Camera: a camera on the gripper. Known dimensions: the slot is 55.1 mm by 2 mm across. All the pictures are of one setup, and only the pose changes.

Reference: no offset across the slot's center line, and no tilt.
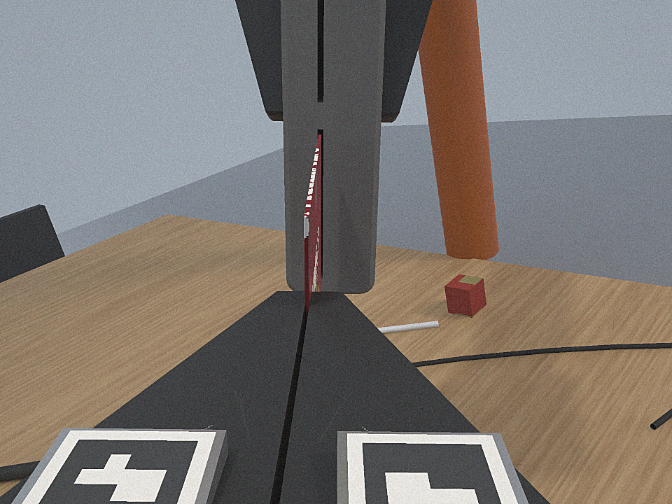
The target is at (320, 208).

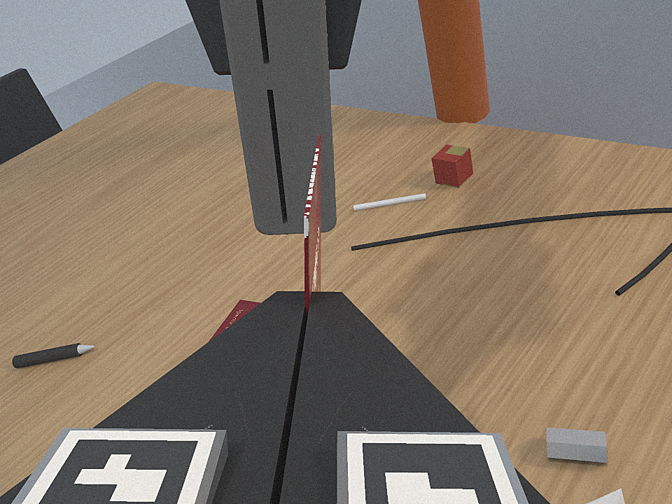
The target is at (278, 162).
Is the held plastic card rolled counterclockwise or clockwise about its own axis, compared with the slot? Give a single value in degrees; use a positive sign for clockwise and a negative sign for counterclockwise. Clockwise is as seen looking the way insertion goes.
+3
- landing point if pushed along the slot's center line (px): (319, 177)
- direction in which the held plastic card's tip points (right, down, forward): [0.00, -0.36, 0.93]

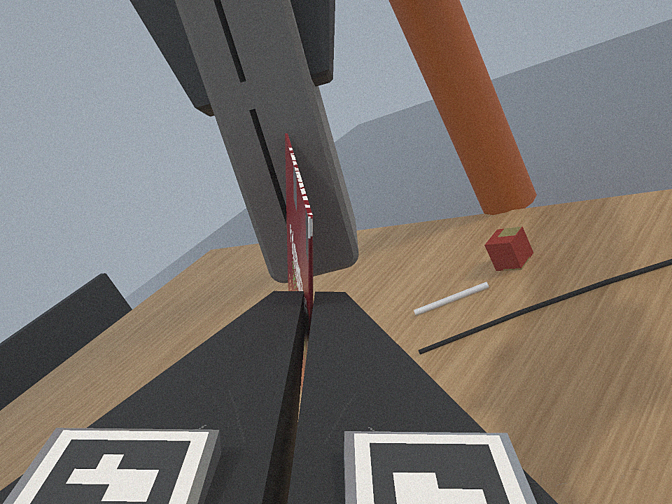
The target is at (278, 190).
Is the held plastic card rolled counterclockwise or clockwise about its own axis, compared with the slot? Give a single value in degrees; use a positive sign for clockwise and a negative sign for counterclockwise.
+16
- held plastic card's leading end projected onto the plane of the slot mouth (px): (287, 213)
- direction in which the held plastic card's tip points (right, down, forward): [-0.13, -0.37, 0.92]

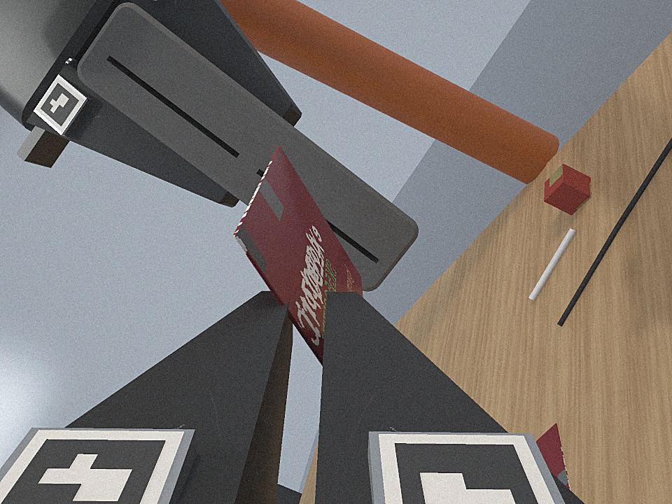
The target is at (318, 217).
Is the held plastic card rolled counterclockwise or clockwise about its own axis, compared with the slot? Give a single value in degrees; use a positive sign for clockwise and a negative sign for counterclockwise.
+22
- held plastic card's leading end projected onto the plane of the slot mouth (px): (320, 210)
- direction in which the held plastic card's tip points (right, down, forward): [0.00, -0.36, 0.93]

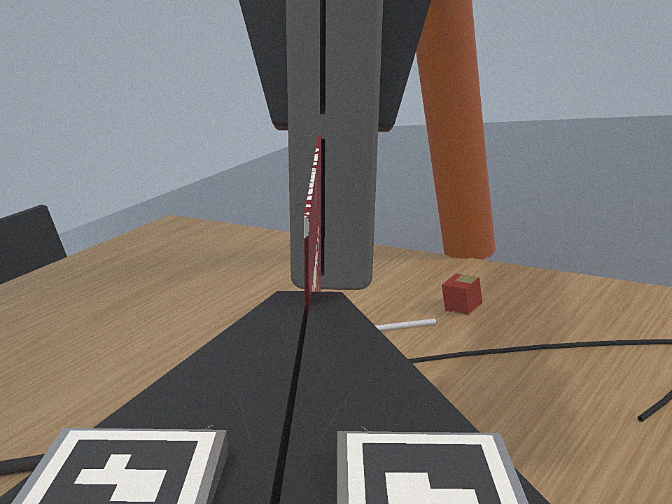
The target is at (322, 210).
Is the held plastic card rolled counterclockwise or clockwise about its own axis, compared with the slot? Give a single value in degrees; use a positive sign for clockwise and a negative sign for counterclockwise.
0
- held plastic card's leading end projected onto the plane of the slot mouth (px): (321, 195)
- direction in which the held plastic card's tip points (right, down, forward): [0.00, -0.36, 0.93]

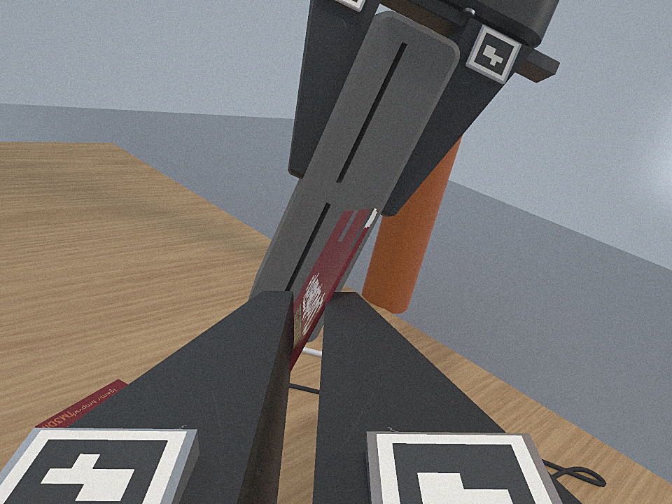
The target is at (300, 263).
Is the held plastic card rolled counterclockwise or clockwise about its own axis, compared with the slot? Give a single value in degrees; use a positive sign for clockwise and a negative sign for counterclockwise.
+4
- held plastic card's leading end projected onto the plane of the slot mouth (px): (311, 249)
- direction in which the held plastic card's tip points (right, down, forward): [-0.06, -0.06, 1.00]

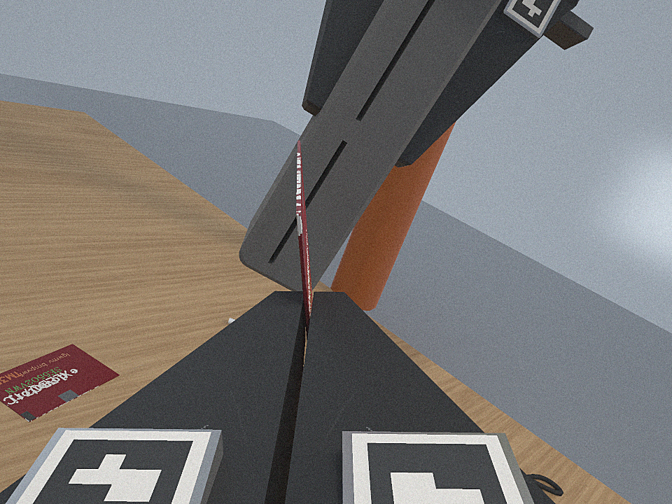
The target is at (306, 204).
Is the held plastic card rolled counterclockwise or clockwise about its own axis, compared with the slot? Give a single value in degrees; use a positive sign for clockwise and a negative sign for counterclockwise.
-35
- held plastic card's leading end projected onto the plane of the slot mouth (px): (306, 204)
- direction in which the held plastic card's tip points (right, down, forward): [-0.06, -0.34, 0.94]

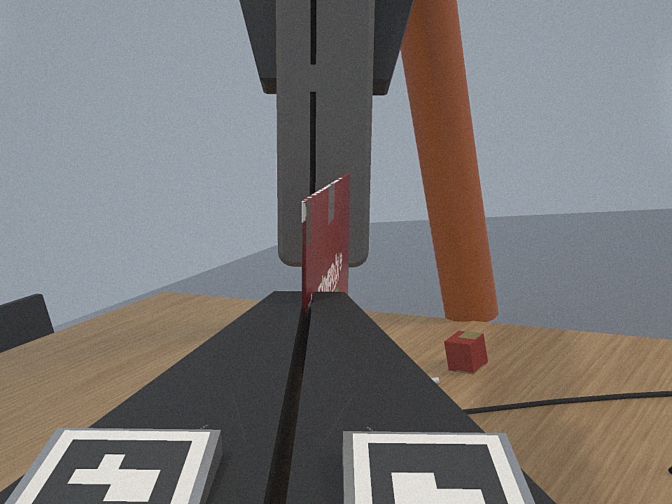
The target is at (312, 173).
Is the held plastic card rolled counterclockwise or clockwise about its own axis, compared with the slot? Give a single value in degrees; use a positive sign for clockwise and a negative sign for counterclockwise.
0
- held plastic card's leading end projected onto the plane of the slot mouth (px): (347, 247)
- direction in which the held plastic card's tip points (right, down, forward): [0.12, -0.19, 0.97]
